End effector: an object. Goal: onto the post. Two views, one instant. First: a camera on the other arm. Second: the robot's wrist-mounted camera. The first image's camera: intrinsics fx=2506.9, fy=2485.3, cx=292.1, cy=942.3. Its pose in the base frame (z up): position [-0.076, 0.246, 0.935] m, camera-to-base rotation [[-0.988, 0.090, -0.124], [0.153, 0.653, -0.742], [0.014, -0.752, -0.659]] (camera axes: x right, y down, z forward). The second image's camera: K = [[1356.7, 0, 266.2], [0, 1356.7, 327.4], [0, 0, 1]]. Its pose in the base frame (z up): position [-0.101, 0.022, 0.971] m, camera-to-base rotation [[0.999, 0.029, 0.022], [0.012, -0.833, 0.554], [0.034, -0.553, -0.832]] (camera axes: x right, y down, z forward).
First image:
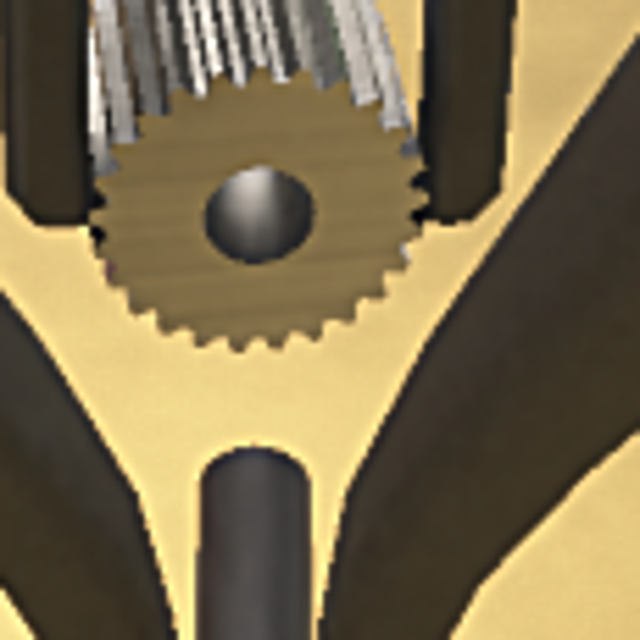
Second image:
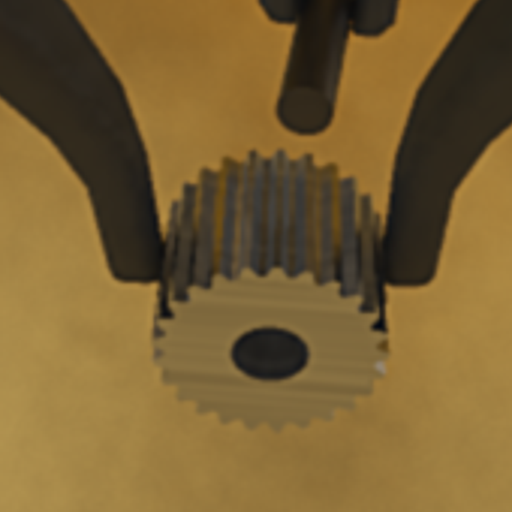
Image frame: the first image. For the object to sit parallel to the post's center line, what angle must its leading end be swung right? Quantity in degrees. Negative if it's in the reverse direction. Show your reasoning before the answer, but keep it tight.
Leading end at (259, 217)
10 mm back along its center line: (240, 123)
If it were straight, that would be at (259, 121)
The difference has a component of 18.9 px left
At about 15.68 px/mm, that's 18.9 / 15.68 = 1.2 mm
Its back end leans asin(1.2 / 10) = 7° that way, so its leading end points right
=> -7
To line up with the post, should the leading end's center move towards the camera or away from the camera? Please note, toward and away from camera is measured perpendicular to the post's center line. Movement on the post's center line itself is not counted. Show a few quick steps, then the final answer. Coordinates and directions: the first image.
The first image: leading end at (259, 217), post at (254, 488)
The second image: leading end at (273, 235), post at (304, 112)
Let g be the gap along the axis, d the offset away from the first image's camera, and s the offset to the right in the first image
s ≈ 0.3 mm
In the first image it looks 16.5 mm out along the axis: 0.67 g - 0.74 d = 16.5
In the second image it looks 12.1 mm out along the axis: 0.59 g + 0.81 d + 0.07 s = 12.1
Solving: g = 22.8 mm, d = -1.7 mm
=> Away
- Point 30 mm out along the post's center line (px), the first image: (255, 169)
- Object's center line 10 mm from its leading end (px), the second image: (271, 308)
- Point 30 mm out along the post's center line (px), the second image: (264, 299)
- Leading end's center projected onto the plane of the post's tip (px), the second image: (303, 99)
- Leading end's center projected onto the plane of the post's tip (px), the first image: (259, 466)
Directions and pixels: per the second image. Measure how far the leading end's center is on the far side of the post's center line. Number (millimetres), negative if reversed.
-1.6
